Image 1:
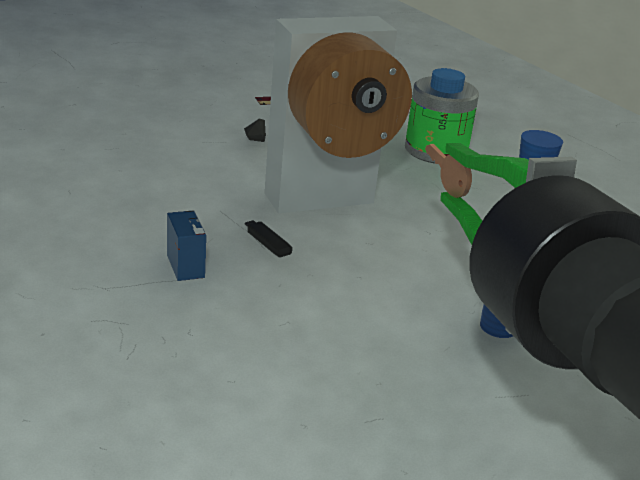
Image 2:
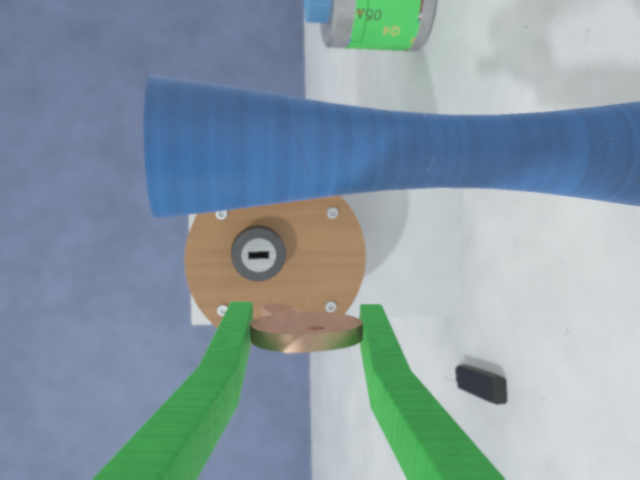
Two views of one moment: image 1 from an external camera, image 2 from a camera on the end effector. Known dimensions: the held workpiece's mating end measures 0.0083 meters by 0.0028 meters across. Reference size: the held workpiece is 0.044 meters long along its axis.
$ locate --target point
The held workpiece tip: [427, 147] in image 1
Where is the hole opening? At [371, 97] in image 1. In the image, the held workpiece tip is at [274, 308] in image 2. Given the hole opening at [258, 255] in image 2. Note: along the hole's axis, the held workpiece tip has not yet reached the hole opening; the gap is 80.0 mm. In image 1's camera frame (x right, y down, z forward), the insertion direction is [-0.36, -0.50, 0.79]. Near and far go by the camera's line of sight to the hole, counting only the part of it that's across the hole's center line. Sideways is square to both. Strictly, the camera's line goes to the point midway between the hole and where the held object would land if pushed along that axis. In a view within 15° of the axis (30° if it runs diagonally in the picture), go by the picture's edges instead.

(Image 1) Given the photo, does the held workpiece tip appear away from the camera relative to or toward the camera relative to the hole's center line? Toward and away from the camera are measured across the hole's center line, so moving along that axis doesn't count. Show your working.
Image 1: tip at [427, 147], hole at [371, 97]
Image 2: tip at [274, 308], hole at [258, 255]
Let g be the gap along the axis, d the offset away from image 1's camera, and s the offset downward in image 1
s ≈ -1.2 mm
In image 1 it looks 45.4 mm out along the axis: 0.55 g + 0.83 d = 45.4
In image 2 it looks 15.5 mm out along the axis: 0.21 g - 0.57 d + 0.8 s = 15.5
Solving: g = 81.1 mm, d = 1.0 mm
Answer: away
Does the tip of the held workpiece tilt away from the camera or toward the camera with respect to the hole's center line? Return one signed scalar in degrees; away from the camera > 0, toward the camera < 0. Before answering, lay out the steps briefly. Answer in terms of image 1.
If it were straight, the held workpiece would be seen about 38° from end-on
It's seen about 50° from end-on
Its tail end leans 50 - 38 = 12° away from the camera, so its tip points toward the camera
Answer: -12
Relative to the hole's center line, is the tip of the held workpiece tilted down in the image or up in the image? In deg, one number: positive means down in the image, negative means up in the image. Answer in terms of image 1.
-2
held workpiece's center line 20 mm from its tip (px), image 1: [445, 165]
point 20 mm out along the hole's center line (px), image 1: [383, 109]
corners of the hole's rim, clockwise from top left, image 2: [247, 251], [269, 251], [269, 258], [248, 259]
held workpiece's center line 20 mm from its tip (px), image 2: [293, 321]
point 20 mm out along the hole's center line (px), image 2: [261, 266]
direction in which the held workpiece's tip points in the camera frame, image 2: [-0.31, -0.04, 0.95]
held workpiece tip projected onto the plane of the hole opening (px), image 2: [258, 251]
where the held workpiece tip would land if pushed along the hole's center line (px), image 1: [373, 97]
